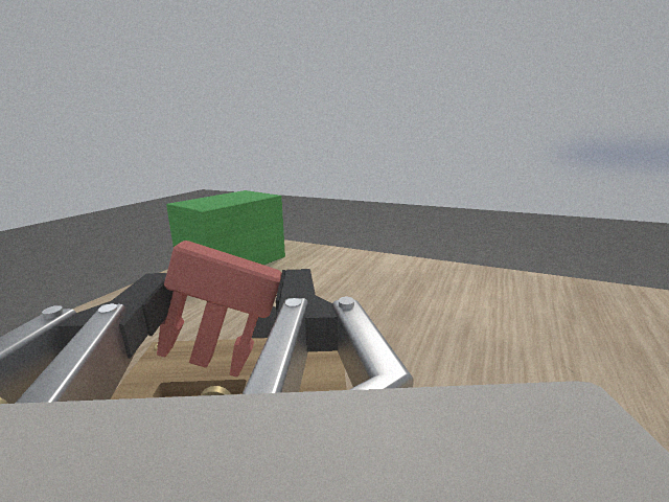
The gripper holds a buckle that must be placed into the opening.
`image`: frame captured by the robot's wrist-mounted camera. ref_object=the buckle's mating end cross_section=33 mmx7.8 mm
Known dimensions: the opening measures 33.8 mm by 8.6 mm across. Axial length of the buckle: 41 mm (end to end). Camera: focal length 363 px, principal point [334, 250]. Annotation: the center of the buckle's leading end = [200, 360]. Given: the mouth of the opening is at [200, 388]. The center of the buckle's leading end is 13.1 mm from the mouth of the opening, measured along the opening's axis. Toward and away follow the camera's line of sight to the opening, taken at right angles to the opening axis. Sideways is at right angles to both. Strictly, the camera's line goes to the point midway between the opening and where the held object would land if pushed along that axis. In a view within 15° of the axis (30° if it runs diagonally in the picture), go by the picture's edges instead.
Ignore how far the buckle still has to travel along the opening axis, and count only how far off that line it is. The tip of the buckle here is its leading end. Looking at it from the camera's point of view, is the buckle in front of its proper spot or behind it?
front
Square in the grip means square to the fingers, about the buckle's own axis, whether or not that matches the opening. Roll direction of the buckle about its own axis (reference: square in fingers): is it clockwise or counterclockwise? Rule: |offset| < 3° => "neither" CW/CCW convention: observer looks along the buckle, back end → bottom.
neither
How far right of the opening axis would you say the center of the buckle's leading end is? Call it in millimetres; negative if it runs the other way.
1.5
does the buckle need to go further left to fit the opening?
yes
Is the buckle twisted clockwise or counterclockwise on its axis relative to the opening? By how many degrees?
0°
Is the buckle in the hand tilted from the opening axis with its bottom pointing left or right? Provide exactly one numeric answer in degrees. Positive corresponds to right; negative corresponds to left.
-21
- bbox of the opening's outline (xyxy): [151, 379, 247, 397]
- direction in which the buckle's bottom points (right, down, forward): [-0.34, 0.91, 0.23]
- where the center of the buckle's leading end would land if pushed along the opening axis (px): [205, 389]
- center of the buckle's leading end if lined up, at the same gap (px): [196, 359]
